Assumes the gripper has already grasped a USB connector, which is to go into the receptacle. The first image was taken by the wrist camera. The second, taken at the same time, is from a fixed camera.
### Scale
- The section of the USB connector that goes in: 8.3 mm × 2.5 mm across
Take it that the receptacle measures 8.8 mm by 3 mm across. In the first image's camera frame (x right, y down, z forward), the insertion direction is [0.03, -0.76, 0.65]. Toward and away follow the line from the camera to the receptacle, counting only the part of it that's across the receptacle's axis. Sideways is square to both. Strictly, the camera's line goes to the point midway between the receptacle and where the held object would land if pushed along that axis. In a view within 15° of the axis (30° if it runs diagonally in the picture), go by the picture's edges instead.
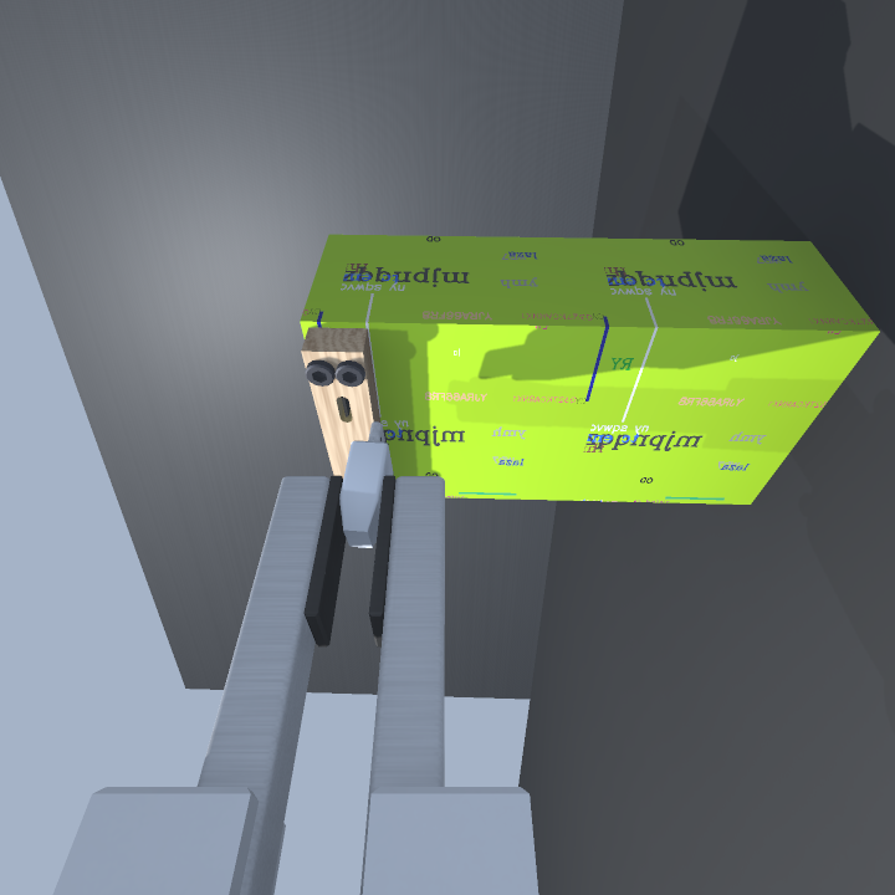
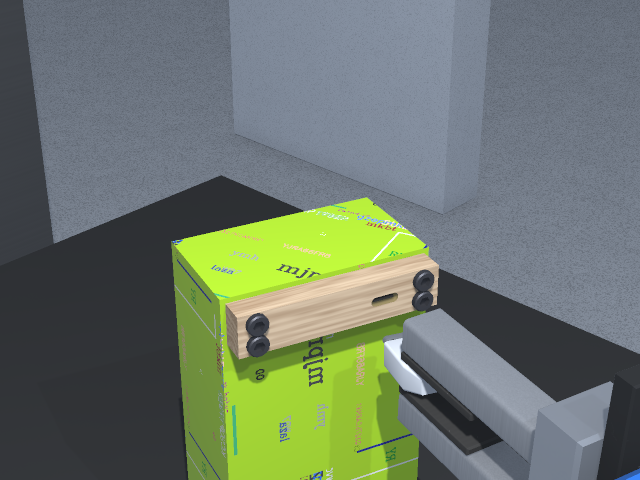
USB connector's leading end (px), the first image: (378, 431)
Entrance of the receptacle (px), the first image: (344, 409)
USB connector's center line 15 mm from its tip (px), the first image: (367, 488)
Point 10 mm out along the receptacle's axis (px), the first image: (337, 441)
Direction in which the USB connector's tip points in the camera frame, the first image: [0.08, -0.83, 0.54]
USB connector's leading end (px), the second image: (395, 337)
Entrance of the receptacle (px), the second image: (384, 299)
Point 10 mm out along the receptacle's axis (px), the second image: (402, 316)
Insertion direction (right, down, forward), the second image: [-0.45, -0.42, 0.79]
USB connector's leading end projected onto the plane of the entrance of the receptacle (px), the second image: (384, 326)
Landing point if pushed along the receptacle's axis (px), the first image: (381, 410)
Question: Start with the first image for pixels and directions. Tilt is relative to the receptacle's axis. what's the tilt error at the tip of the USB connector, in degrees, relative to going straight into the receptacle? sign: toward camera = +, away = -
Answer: +8°
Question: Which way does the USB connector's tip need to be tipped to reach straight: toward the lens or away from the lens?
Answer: Away from the lens, by 8°.
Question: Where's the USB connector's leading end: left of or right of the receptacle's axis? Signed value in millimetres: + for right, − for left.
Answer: 9
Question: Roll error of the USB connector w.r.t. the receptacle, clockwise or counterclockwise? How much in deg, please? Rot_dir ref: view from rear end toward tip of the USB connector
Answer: 0 degrees
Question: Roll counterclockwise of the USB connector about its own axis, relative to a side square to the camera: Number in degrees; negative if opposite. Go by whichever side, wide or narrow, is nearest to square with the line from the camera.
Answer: 12
